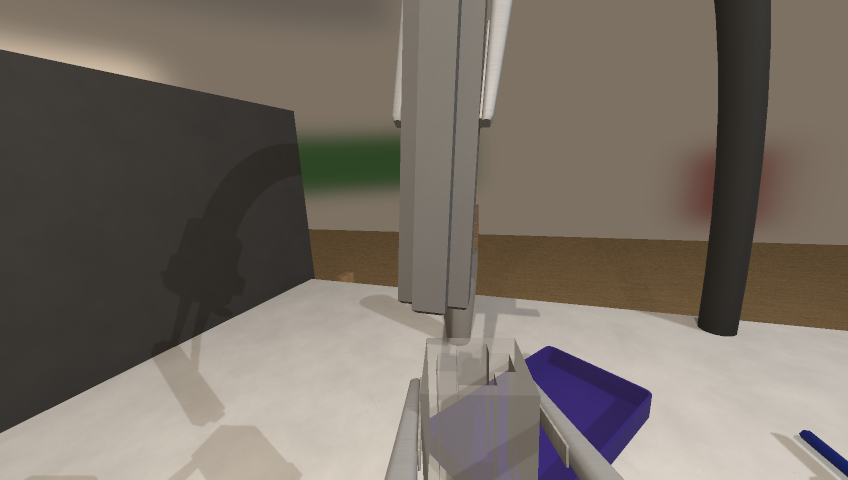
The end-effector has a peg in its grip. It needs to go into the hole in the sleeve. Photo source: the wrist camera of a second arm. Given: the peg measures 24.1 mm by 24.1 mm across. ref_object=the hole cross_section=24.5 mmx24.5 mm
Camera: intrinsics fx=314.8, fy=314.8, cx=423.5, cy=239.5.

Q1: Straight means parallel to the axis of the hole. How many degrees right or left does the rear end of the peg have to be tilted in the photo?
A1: 4° left.
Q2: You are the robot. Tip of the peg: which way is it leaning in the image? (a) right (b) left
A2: b
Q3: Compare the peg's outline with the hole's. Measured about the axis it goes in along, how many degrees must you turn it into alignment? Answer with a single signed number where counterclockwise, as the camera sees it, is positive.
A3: +8 degrees
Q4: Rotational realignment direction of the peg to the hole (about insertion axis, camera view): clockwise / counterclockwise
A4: counterclockwise
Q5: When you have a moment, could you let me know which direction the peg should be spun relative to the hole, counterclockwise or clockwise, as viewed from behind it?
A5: Counterclockwise
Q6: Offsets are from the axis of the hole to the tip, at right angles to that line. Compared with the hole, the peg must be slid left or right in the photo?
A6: Right
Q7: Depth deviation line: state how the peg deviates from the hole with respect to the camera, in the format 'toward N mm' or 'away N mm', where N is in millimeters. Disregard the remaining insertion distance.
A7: away 10.7 mm
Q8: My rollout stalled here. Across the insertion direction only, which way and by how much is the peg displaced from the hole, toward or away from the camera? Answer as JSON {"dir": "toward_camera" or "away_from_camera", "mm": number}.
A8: {"dir": "away_from_camera", "mm": 10.7}
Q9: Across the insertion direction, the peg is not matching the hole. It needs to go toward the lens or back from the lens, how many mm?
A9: Toward the lens, 10.7 mm.
